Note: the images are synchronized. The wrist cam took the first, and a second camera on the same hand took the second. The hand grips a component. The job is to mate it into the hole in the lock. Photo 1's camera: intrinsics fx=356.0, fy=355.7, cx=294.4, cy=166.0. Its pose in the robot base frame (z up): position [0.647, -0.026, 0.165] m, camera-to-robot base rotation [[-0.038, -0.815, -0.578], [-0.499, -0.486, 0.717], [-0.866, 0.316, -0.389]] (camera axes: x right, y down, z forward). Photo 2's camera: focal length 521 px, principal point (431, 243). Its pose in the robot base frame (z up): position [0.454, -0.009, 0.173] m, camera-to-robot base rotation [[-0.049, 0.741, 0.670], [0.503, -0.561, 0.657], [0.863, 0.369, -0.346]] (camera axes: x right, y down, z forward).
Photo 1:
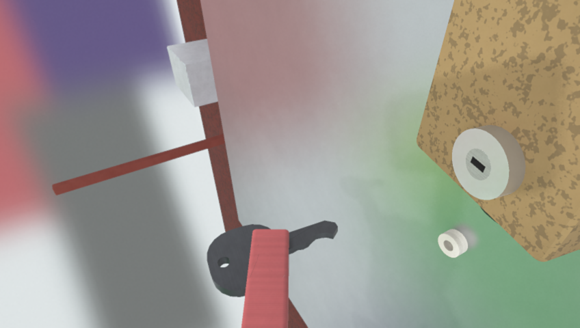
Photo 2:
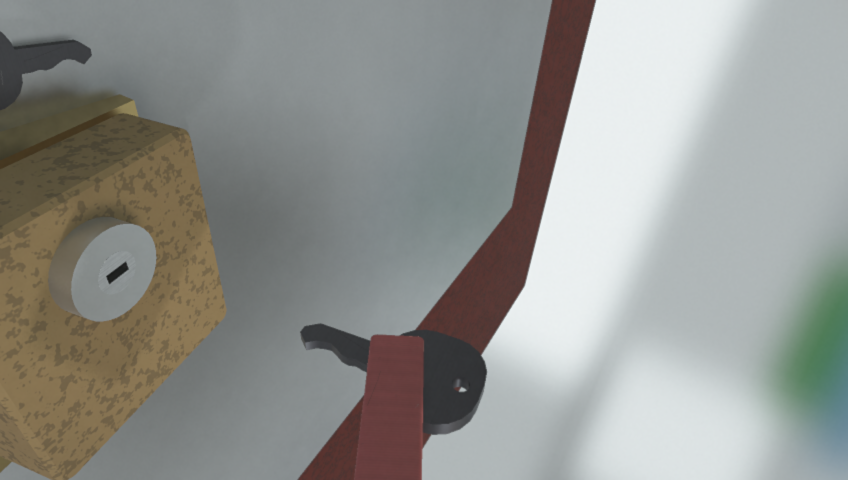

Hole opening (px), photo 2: (117, 272)
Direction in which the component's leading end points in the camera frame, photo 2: [-0.93, -0.26, 0.26]
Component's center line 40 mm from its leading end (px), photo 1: (225, 265)
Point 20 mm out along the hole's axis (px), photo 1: (435, 175)

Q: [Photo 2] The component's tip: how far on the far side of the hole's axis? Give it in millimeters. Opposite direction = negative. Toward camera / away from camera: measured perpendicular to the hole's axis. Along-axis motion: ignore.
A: -9.6

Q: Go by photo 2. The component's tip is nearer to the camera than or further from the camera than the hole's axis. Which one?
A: Nearer
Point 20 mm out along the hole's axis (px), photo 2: (176, 293)
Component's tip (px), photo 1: (336, 227)
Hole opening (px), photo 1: (477, 164)
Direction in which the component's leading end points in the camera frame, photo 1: [0.93, -0.26, 0.27]
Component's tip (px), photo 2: (302, 332)
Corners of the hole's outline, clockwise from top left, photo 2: (105, 276), (125, 261), (128, 269), (108, 284)
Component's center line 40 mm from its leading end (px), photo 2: (458, 388)

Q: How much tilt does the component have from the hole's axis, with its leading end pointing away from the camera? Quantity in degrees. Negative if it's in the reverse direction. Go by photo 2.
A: 3

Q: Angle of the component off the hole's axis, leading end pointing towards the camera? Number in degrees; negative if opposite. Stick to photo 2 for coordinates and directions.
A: -3
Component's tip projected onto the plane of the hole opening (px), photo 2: (94, 261)
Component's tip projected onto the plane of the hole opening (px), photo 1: (480, 187)
